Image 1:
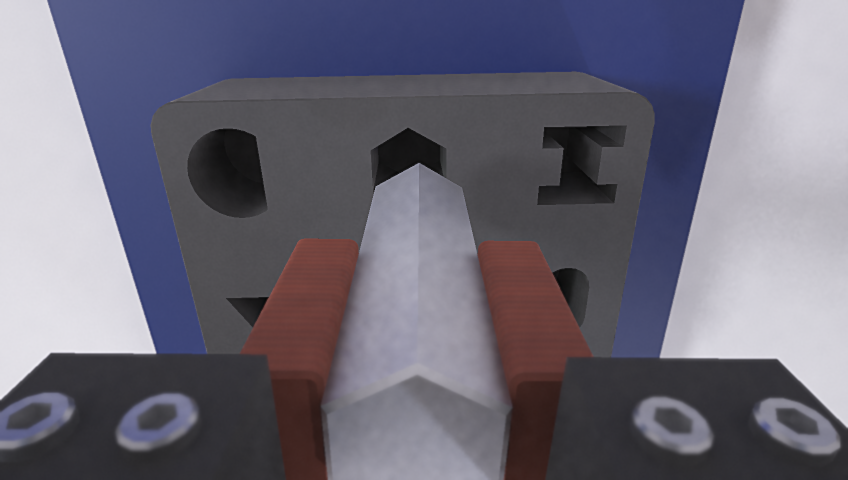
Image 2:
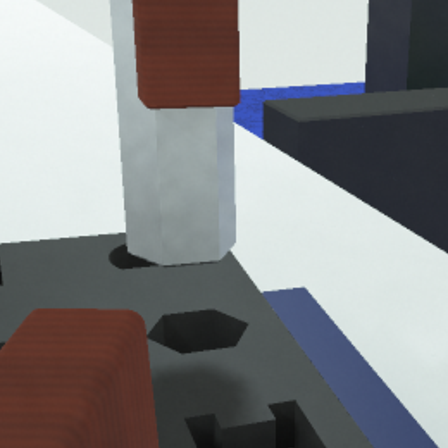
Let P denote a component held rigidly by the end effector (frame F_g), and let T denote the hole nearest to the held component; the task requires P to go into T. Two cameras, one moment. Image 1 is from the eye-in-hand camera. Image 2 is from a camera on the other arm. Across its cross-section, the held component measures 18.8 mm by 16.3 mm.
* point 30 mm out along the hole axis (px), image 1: [410, 224]
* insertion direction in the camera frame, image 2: [-0.06, 0.90, 0.42]
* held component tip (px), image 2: [183, 250]
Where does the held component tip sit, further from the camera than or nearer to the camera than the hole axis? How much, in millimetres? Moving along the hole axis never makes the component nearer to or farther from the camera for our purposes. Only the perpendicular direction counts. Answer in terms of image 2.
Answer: 2.1 mm nearer
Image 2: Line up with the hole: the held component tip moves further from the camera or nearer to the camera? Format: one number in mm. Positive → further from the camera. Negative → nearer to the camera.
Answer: 2.1
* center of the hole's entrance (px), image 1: [409, 170]
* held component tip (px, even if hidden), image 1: [418, 209]
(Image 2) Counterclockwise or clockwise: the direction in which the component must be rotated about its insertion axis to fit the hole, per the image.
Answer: counterclockwise
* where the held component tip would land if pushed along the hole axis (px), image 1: [417, 181]
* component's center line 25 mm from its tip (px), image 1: [418, 271]
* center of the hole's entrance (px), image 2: [198, 330]
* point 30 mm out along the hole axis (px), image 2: [192, 173]
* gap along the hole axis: 16.8 mm
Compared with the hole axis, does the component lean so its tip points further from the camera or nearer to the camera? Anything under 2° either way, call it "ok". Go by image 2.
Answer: ok
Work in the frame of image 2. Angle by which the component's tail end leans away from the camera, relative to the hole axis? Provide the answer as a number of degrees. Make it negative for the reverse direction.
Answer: 1
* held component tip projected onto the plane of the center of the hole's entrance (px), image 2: [186, 336]
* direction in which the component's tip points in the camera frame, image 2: [-0.05, 0.91, 0.40]
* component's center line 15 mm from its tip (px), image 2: [179, 166]
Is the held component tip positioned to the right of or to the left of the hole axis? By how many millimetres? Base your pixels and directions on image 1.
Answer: 1.6 mm right
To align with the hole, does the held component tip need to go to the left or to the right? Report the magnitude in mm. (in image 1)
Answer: 1.6 mm left
